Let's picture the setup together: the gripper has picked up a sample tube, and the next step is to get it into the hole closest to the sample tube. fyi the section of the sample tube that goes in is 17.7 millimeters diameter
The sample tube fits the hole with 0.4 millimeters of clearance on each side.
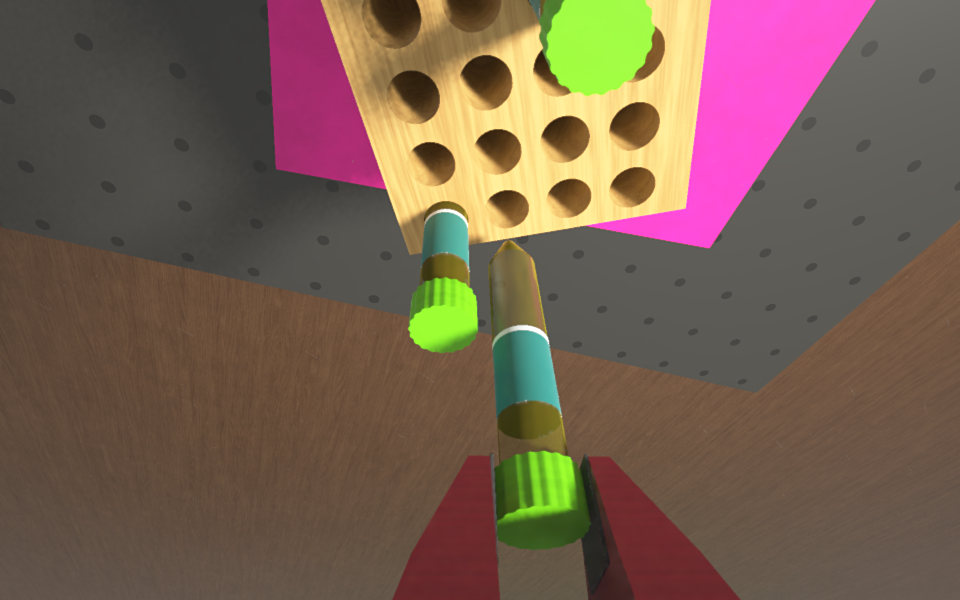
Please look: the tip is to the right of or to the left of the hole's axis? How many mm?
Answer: left, 1.2 mm
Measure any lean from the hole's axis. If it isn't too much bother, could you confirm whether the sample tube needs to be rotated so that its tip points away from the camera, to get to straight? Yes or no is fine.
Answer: No
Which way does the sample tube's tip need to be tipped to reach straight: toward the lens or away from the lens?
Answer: Toward the lens, by 2.1°.
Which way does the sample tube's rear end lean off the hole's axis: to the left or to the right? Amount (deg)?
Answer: left, 0.5°
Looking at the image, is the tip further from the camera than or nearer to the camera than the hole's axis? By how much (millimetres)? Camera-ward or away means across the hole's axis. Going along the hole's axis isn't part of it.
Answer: further, 8.7 mm
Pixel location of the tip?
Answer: [508, 244]
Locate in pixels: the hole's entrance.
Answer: [506, 209]
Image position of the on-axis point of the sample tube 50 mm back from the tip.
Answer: [518, 330]
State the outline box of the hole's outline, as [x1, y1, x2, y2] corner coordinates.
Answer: [484, 189, 529, 228]
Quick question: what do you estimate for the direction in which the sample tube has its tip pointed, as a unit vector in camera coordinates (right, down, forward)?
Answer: [-0.02, -0.65, 0.76]
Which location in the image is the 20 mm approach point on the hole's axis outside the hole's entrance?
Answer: [510, 238]
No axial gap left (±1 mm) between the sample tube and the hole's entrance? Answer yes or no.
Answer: no
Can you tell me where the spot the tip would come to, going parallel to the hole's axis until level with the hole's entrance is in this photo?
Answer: [506, 227]
